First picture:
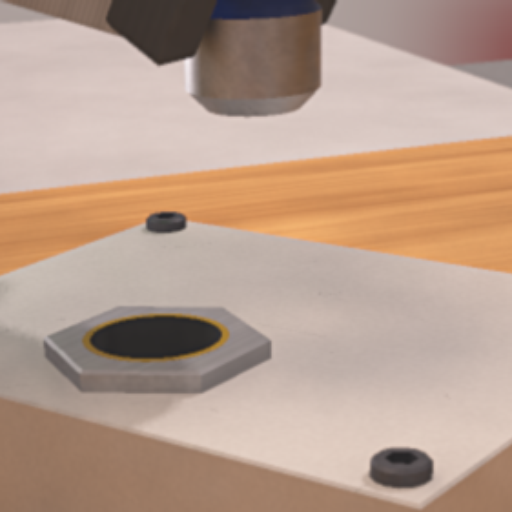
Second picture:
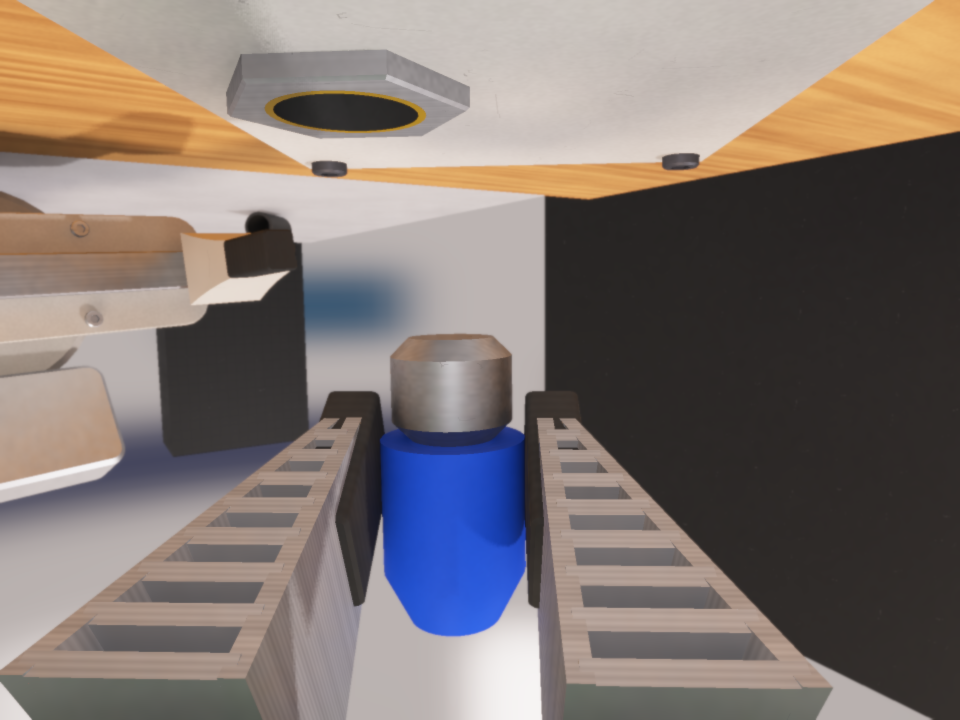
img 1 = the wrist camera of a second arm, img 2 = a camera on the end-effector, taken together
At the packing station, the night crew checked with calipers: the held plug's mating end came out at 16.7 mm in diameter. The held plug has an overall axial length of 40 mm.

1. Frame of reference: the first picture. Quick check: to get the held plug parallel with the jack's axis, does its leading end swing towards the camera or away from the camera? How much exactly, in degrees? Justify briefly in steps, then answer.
Leading end at (253, 107)
10 mm back along its center line: (252, 22)
If it were straight, that would be at (251, 22)
The difference has a component of 0.0 px away from the camera
At about 1.23 px/mm, that's 0.0 / 1.23 = 0.0 mm
Its back end leans asin(0.0 / 10) = 0° that way
=> 0°
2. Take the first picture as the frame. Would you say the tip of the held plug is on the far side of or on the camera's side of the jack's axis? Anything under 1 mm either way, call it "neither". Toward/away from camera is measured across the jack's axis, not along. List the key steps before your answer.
The first picture: leading end at (253, 107), jack at (155, 336)
The second picture: leading end at (450, 336), jack at (347, 114)
Let g be the gap along the axis, d the offset away from the first picture's camera, and s the offset to the right in the first picture
s ≈ 13.4 mm
In the first picture it looks 27.4 mm out along the axis: 0.95 g + 0.32 d - 0.01 s = 27.4
In the second picture it looks 13.0 mm across the axis (right is positive): 0.62 d + 0.79 s = 13.0
Solving: g = 27.7 mm, d = 3.9 mm
=> Far side
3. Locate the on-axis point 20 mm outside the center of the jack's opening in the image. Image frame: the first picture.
(147, 182)
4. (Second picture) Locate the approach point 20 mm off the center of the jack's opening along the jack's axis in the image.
(352, 280)
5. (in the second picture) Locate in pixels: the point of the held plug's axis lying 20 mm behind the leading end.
(453, 478)
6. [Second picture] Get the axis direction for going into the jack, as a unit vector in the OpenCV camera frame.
[-0.01, -0.99, -0.11]
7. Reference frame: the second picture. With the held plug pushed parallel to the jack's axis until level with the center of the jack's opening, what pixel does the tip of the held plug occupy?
(447, 128)
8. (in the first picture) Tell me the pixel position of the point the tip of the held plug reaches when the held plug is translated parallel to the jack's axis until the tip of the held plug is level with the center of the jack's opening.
(257, 322)
